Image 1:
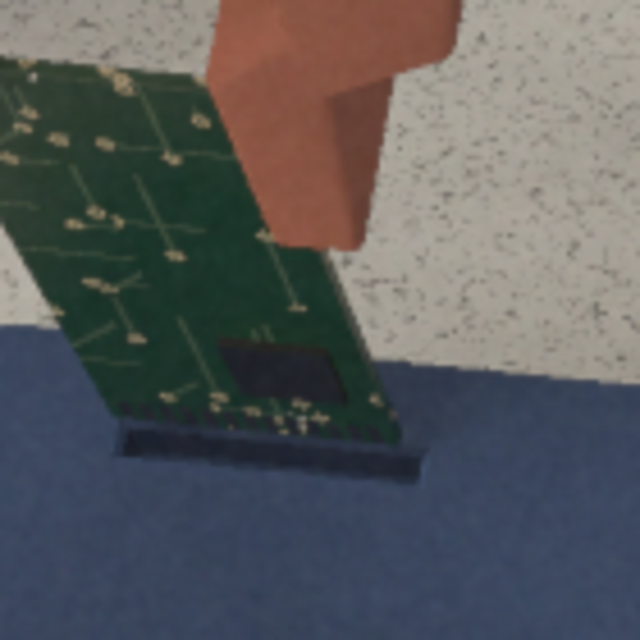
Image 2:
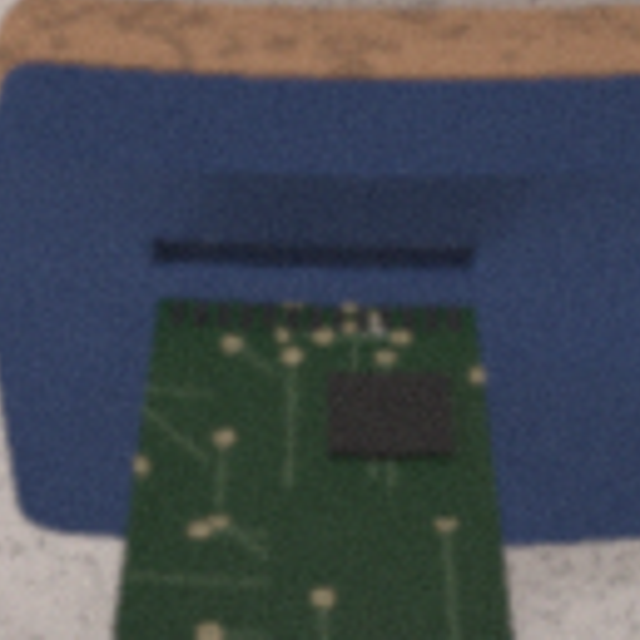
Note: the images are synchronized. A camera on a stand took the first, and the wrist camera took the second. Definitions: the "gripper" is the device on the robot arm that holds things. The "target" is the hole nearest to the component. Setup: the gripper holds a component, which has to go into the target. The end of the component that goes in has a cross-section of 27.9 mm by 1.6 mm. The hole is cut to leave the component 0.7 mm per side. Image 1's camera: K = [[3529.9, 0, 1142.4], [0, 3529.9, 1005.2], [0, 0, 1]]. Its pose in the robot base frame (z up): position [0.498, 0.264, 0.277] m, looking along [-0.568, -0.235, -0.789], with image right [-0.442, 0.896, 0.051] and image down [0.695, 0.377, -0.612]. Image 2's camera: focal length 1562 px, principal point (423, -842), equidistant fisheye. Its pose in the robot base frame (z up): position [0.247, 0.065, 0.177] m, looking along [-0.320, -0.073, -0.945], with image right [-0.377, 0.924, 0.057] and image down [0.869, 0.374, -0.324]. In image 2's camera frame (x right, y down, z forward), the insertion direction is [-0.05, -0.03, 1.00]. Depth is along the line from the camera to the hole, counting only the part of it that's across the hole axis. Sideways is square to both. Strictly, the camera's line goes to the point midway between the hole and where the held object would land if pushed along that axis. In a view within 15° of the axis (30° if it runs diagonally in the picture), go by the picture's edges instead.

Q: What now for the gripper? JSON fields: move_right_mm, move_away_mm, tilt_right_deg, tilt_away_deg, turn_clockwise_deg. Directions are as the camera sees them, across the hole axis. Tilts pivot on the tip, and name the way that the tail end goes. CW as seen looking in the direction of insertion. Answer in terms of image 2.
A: {"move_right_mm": -0.2, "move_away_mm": -0.1, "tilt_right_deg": 0, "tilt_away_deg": 0, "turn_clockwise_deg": 0}
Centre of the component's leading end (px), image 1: (258, 425)
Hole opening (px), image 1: (271, 453)
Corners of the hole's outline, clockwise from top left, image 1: (125, 424), (421, 454), (416, 482), (120, 453)
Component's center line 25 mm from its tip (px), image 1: (196, 300)
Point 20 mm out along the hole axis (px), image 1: (223, 358)
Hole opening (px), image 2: (315, 262)
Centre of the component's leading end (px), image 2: (316, 308)
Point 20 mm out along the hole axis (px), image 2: (313, 411)
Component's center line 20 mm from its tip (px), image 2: (314, 467)
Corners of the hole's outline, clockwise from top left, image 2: (154, 243), (476, 251), (474, 274), (156, 266)
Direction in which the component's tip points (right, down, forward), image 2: [-0.05, -0.03, 1.00]
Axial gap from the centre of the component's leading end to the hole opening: 6.5 mm
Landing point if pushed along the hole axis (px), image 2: (317, 263)
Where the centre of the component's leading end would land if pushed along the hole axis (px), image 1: (272, 454)
